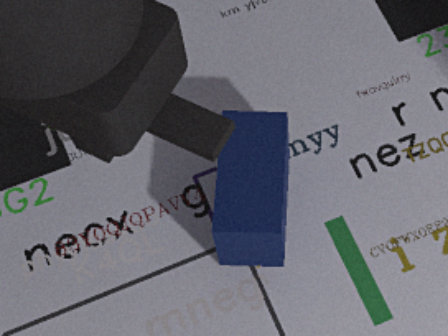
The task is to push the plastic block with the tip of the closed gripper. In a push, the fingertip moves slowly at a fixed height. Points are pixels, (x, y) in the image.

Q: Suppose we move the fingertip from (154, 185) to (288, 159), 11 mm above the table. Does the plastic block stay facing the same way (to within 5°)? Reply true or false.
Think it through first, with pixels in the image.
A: In the image, it goes mostly right.
The center of mass is at (253, 189). Projected to the push's height, it's at (254, 197).
The push's line passes above the center of mass.
Pushing right, above the center of mass, turns it clockwise.
Answer: false
